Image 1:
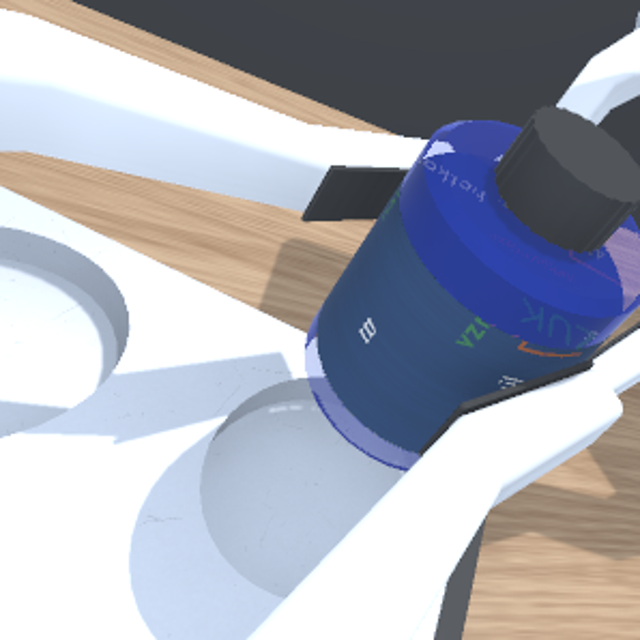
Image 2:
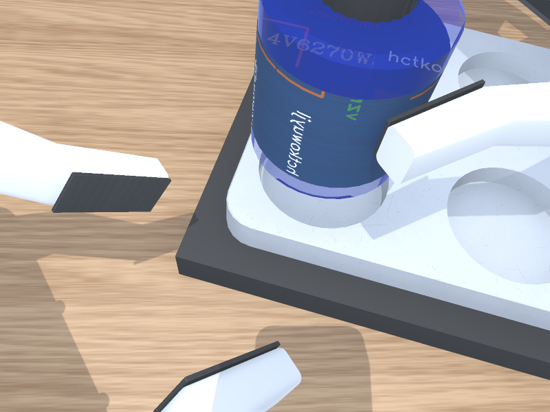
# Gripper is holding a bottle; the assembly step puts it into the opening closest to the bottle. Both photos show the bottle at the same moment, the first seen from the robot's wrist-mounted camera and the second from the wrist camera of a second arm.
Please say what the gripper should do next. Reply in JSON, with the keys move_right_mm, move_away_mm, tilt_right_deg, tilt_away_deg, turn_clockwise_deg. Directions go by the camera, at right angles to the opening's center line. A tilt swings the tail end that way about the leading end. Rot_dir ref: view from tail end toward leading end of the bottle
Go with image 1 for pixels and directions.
{"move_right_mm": -0.3, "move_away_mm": -9.8, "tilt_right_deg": 0, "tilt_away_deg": 0, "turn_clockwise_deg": 0}
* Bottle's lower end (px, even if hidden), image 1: [415, 373]
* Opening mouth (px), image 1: [331, 476]
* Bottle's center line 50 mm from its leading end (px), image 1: [549, 206]
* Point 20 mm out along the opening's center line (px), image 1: [372, 424]
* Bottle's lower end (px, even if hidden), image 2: [324, 140]
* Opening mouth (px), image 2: [324, 170]
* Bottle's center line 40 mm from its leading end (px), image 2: [353, 31]
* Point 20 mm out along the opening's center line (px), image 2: [334, 135]
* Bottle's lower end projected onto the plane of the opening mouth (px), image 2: [311, 189]
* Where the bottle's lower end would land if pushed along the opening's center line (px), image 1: [359, 444]

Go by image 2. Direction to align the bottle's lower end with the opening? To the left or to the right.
Right

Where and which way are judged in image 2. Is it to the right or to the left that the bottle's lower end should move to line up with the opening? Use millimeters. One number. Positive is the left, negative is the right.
-2.6
